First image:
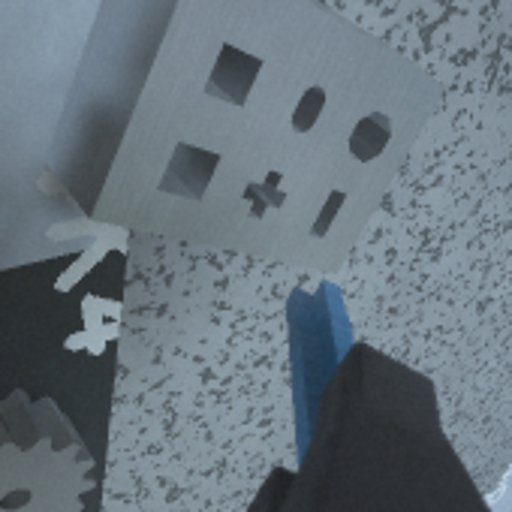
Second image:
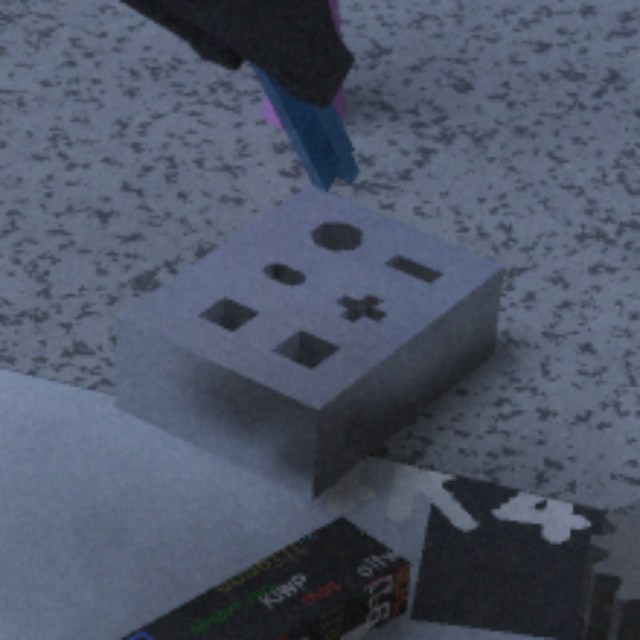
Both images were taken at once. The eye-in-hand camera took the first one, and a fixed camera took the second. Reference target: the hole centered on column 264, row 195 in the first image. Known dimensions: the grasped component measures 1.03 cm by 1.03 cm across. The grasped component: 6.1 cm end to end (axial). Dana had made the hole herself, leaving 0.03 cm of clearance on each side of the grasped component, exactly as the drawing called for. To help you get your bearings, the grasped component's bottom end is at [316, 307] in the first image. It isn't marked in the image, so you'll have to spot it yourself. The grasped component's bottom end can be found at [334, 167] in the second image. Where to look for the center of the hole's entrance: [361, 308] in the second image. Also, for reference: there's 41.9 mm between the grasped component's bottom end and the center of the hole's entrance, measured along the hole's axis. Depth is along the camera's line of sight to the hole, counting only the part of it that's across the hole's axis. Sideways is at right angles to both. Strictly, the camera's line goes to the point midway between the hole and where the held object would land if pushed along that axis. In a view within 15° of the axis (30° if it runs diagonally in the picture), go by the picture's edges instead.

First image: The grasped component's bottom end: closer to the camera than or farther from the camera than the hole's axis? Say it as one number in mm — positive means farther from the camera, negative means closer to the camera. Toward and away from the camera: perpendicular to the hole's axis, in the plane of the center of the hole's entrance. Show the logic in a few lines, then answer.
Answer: The first image: tip at [316, 307], hole at [264, 195]
The second image: tip at [334, 167], hole at [361, 308]
Let g be the gap along the axis, d the offset away from the first image's camera, and s the offset to the right in the first image
s ≈ -7.7 mm
In the first image it looks 18.6 mm out along the axis: 0.7 g + 0.72 d + 0.02 s = 18.6
In the second image it looks -7.4 mm across the axis (right is positive): 0.82 d - 0.57 s = -7.4
Solving: g = 41.6 mm, d = -14.4 mm
=> -14.4
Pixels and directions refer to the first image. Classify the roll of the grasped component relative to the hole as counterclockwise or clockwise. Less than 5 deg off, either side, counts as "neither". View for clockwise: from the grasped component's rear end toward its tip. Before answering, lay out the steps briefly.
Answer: Across its tip, its midline runs from [289, 294] to [342, 319]
Matched to the hole, that would run from [289, 294] to [342, 319]
So it's rolled about 0°
=> neither
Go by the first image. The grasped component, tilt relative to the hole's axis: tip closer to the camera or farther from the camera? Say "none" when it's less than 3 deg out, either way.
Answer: Farther
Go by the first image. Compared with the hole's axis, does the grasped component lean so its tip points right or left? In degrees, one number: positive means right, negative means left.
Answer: 14
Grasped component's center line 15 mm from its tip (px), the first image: [323, 349]
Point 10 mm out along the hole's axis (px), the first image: [289, 220]
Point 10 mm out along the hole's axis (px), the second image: [364, 267]
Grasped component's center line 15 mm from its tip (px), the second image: [314, 129]
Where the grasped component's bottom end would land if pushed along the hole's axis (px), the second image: [321, 344]
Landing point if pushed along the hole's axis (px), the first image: [200, 183]
